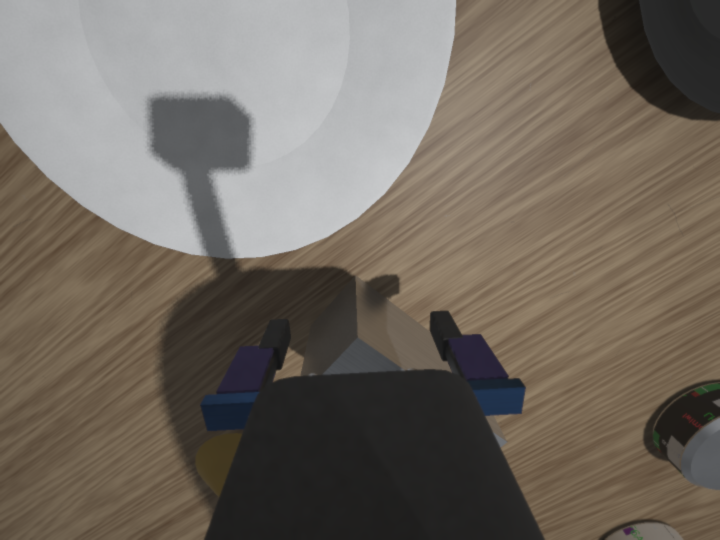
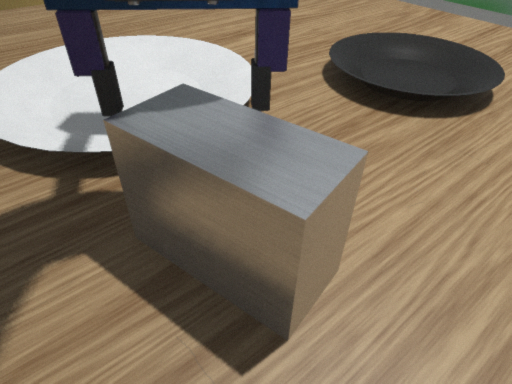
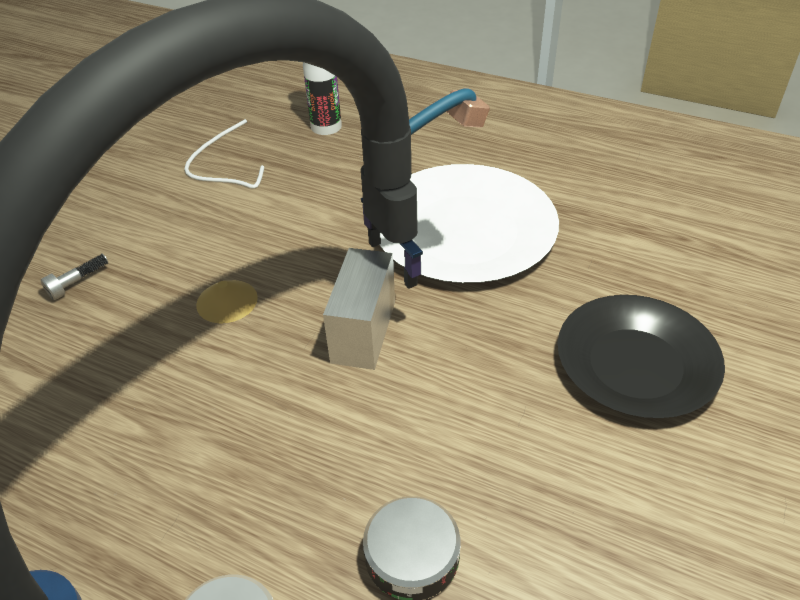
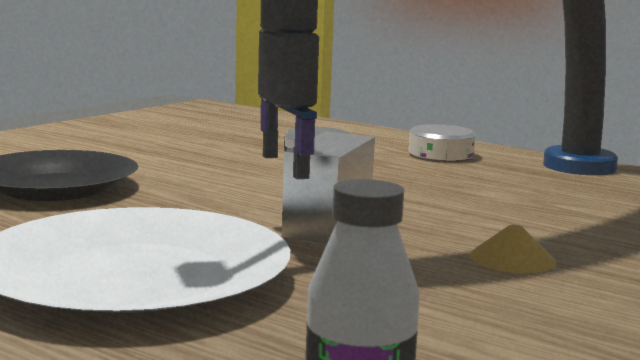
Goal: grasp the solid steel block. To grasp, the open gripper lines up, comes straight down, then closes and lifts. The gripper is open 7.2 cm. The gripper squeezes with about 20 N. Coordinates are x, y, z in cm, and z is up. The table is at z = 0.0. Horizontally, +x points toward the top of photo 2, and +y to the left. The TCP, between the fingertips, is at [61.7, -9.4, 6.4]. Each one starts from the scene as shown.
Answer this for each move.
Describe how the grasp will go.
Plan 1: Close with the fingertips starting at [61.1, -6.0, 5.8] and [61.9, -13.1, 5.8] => It slips out of the fingers as they lift.
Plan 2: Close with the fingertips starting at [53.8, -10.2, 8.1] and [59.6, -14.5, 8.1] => The fingers miss it, and close on air.
